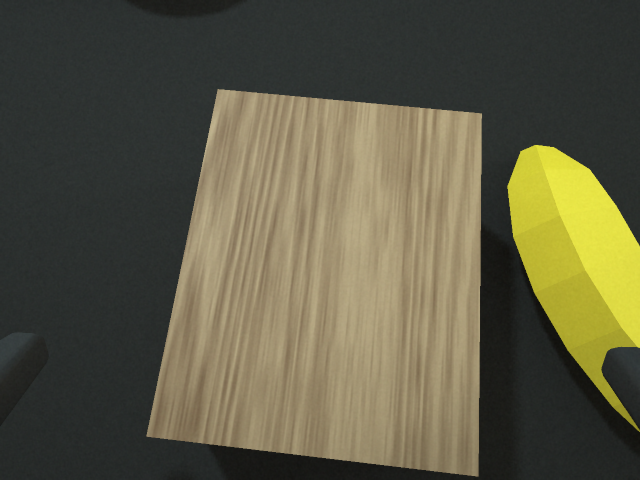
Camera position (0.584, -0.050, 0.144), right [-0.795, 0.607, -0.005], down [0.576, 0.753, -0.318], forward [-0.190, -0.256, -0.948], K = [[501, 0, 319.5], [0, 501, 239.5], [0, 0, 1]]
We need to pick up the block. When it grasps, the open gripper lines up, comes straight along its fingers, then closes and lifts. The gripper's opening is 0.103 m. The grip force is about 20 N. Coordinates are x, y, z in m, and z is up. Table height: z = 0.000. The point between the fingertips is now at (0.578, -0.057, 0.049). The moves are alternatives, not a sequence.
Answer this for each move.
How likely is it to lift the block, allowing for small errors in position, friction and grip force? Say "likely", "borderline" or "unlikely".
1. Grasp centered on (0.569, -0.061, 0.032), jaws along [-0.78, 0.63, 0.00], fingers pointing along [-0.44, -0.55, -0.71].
likely
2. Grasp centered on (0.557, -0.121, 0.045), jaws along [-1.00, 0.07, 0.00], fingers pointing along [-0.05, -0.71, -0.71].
unlikely
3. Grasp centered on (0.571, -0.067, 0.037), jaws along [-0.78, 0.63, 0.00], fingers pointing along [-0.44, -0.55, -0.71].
likely
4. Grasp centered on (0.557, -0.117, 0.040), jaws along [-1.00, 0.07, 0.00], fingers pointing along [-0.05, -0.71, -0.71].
unlikely
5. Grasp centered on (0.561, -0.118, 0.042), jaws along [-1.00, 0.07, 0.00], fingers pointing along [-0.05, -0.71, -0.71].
unlikely
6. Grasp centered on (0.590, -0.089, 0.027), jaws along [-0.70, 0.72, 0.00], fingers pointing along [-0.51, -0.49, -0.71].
unlikely
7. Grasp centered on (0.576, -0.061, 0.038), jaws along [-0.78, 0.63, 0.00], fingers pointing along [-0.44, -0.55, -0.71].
likely
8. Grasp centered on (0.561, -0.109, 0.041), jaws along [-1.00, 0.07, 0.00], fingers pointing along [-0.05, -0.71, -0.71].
unlikely
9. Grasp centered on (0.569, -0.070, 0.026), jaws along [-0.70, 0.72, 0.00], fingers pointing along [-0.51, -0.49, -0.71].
likely
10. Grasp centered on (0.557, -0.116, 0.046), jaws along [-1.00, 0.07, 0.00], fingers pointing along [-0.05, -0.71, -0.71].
unlikely
